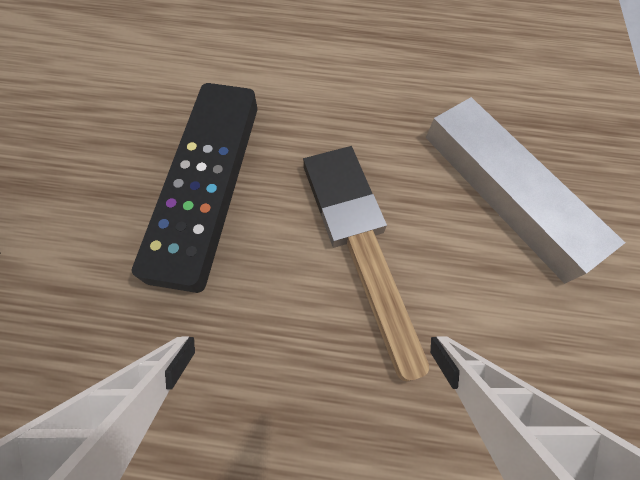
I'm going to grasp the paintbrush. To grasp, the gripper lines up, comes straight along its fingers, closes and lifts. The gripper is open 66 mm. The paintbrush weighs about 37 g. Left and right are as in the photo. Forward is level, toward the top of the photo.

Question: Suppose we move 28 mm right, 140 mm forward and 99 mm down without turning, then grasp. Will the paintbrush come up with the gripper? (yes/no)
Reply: no

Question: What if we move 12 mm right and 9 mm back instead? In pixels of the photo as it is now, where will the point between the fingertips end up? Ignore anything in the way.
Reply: (358, 378)

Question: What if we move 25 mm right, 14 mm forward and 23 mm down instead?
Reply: (385, 312)

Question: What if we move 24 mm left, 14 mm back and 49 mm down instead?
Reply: (250, 401)

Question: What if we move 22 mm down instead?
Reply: (313, 354)

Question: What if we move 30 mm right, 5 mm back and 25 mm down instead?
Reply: (401, 370)

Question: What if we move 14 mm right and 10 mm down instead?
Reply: (359, 349)

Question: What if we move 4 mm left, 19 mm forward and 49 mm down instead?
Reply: (303, 315)

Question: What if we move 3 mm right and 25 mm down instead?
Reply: (320, 355)
